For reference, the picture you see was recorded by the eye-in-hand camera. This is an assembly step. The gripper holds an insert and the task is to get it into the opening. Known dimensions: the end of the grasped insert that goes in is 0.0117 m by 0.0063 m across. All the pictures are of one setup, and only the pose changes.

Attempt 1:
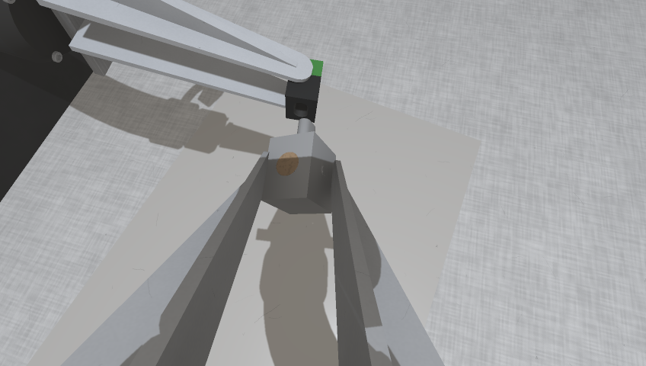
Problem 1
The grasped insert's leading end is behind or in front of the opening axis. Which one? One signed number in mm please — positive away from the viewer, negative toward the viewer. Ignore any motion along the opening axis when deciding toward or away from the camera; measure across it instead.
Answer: 1.4

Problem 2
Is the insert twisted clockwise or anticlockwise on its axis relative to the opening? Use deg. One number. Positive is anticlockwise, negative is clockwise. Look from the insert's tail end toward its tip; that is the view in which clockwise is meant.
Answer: 30.5

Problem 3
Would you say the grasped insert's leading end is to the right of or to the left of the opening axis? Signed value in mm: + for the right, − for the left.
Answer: 4.5

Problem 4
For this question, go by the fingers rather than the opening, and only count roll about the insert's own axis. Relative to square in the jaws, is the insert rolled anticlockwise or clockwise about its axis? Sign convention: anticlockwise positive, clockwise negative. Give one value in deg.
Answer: 30.5
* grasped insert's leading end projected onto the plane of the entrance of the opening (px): [309, 113]

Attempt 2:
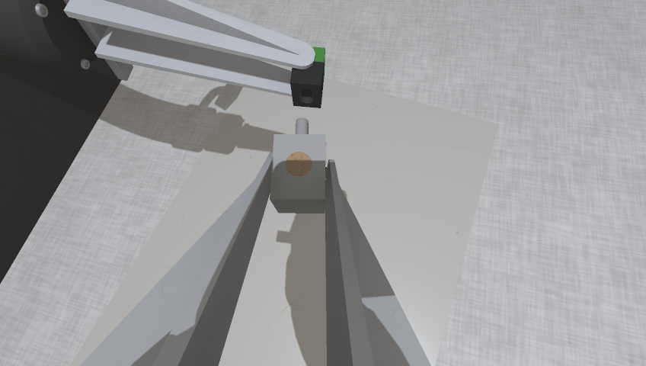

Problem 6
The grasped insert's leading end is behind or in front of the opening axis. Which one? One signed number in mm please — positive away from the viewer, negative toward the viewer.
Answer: -2.0

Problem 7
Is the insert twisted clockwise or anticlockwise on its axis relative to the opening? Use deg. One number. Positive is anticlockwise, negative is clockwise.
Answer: 0.9

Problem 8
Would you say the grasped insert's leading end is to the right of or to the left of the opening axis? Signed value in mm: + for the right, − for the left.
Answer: -0.2

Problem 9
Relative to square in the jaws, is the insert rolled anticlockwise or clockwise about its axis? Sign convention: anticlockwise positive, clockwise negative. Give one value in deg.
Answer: 5.8
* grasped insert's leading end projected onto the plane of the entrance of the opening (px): [306, 93]

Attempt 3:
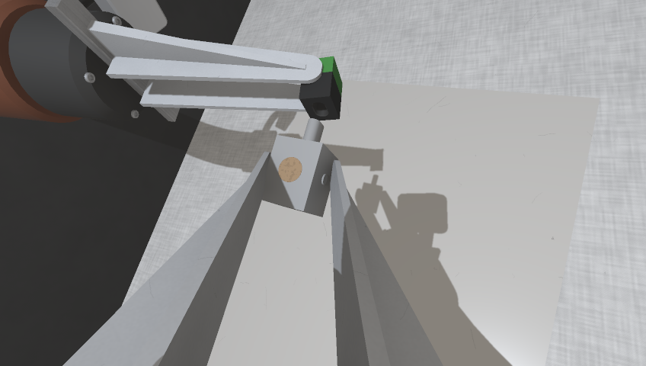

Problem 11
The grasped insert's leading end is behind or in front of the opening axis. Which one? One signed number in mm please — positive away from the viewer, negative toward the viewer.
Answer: -2.6

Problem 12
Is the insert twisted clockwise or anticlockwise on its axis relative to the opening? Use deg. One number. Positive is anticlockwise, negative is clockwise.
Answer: 1.1

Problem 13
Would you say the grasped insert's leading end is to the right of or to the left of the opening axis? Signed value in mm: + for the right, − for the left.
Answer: -1.1

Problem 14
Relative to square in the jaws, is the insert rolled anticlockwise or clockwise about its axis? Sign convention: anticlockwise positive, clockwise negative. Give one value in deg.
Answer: 23.6
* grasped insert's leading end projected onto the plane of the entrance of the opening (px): [318, 106]

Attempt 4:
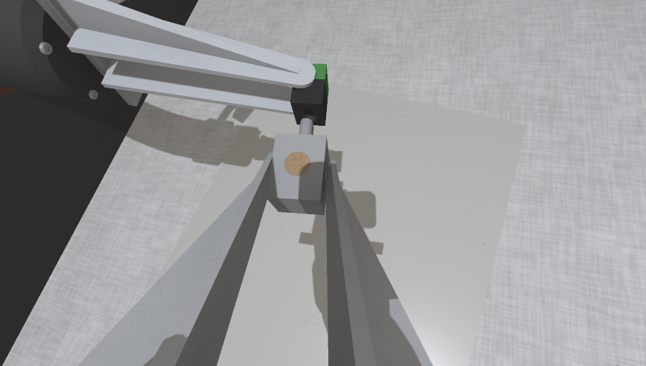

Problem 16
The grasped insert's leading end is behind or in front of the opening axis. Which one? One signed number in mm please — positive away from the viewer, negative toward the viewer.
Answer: 0.0

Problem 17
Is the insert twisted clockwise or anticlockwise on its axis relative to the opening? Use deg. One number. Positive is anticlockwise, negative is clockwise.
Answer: 0.0

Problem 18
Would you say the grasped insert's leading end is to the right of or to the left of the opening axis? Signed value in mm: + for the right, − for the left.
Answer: -0.1

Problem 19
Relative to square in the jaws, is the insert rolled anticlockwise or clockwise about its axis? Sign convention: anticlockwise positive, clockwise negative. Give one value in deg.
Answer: 9.8
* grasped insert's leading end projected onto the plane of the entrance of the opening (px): [308, 114]

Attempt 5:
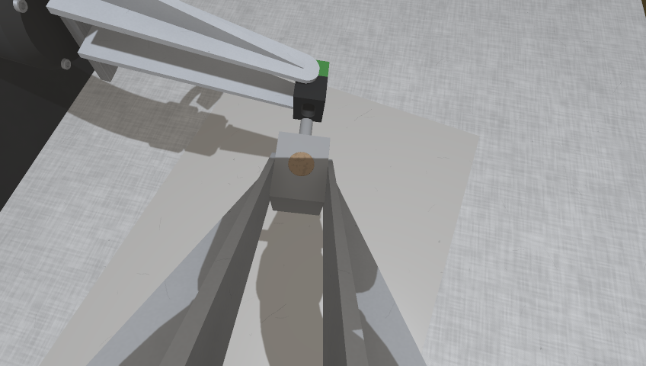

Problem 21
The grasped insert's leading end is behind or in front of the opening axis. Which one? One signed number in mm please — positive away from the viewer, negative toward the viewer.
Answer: 0.0

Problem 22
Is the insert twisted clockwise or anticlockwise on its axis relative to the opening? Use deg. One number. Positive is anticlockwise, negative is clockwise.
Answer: 0.0

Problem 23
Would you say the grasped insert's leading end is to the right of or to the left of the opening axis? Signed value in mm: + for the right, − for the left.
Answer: 0.0

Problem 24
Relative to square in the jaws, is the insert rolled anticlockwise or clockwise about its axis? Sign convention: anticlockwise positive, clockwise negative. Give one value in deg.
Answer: 0.0
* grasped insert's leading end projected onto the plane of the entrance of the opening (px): [308, 110]

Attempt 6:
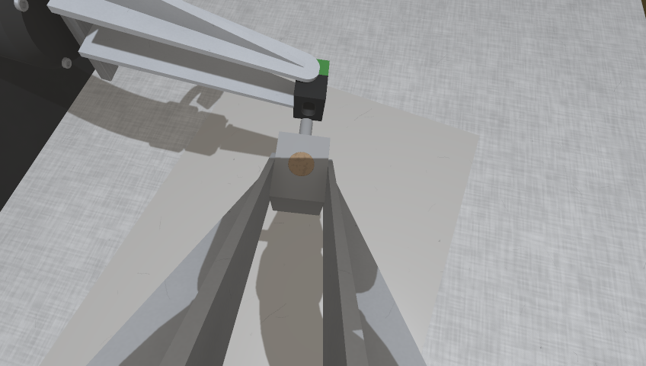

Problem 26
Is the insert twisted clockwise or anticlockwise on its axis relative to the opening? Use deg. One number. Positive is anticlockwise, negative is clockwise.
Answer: 0.0

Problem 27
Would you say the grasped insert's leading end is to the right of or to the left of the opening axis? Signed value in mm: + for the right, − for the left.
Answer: -0.1

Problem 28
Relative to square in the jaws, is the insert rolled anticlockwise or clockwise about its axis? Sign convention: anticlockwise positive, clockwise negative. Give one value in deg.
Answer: 0.0
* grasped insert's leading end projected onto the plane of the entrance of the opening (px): [308, 109]

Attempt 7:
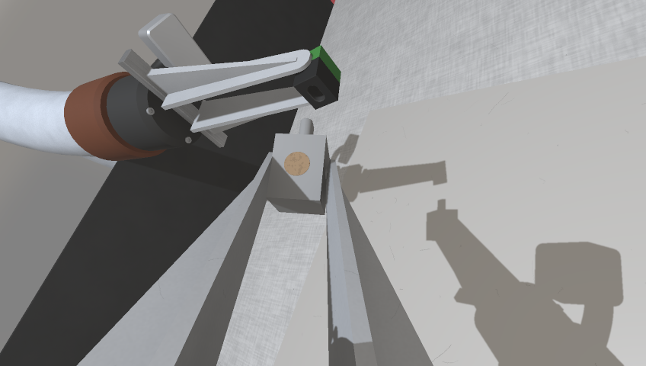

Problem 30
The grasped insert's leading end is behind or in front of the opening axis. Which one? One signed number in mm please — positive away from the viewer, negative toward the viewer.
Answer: -1.9

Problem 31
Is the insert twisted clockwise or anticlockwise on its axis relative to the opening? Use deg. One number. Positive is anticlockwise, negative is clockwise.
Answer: -30.9

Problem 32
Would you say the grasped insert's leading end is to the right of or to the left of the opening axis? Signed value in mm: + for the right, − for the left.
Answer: -1.8

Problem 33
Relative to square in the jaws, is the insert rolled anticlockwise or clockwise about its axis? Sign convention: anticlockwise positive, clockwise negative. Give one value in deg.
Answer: 10.7
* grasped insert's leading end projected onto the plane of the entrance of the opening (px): [313, 90]

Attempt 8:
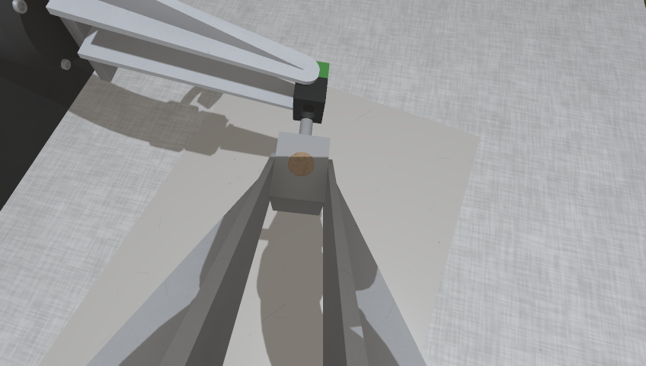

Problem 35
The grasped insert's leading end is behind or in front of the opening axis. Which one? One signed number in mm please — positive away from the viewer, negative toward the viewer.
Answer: 0.0

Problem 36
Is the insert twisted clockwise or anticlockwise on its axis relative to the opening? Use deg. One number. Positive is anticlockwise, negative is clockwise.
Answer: 0.0

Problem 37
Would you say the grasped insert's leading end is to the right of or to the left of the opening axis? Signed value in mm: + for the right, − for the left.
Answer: 0.0

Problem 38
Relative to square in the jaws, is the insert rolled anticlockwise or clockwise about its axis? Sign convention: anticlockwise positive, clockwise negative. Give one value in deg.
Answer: 0.0
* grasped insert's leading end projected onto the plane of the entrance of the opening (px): [308, 111]
